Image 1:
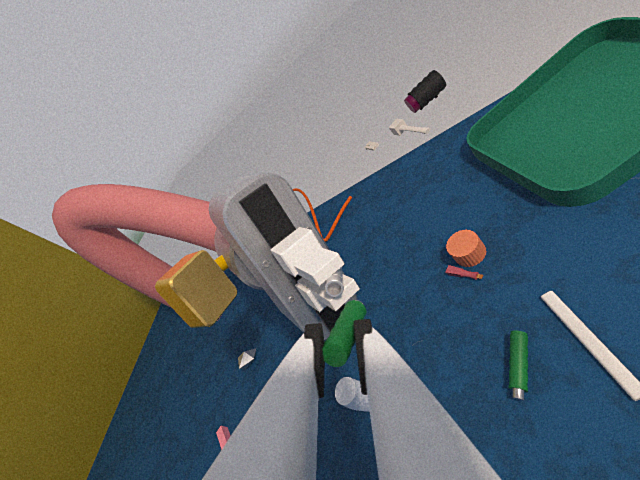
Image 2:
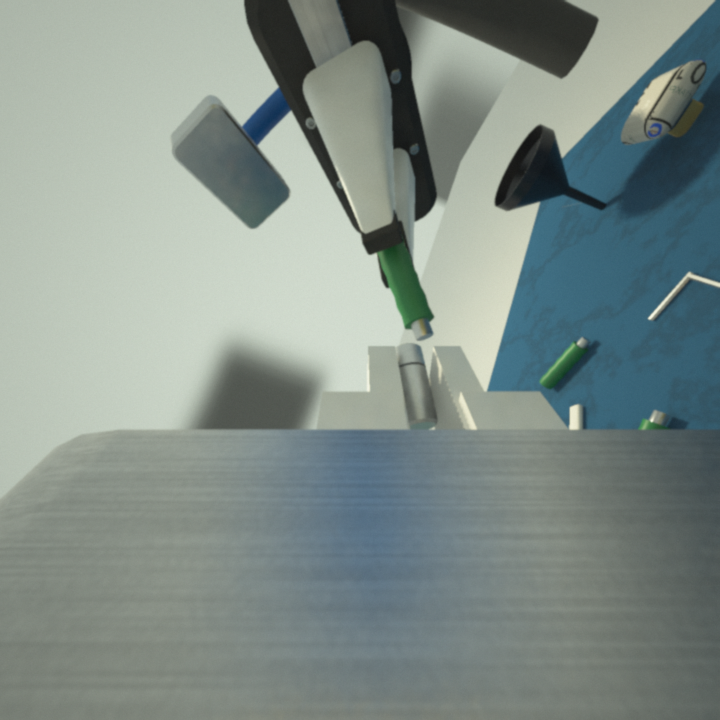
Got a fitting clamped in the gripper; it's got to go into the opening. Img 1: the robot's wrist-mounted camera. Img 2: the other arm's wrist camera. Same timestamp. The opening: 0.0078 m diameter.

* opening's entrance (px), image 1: (334, 288)
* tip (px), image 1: (357, 305)
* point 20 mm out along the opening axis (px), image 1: (334, 307)
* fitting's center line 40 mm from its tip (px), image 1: (337, 347)
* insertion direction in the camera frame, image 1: [0.03, -0.33, 0.94]
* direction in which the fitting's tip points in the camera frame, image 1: [0.31, -0.25, 0.92]
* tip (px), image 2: (425, 337)
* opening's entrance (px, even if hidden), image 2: (405, 351)
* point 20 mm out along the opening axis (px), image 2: (395, 302)
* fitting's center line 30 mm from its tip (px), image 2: (398, 267)
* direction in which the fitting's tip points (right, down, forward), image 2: [0.30, 0.93, -0.23]
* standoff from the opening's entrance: 9.7 mm
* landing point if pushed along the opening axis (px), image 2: (430, 360)
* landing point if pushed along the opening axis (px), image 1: (356, 296)

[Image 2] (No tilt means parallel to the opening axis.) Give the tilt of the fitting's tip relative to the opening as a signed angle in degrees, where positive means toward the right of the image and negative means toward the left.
+8°

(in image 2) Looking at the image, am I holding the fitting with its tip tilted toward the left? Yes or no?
No

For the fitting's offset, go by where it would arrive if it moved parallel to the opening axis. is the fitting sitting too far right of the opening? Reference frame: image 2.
yes

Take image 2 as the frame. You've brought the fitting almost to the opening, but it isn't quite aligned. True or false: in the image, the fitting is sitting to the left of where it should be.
False

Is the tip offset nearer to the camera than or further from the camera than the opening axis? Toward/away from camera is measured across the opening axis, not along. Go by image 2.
further

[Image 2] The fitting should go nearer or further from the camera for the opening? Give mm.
Nearer, 10.8 mm.

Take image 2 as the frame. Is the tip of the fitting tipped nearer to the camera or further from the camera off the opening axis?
further

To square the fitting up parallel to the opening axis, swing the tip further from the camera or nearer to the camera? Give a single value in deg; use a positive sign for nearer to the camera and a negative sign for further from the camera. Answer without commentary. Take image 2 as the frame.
15
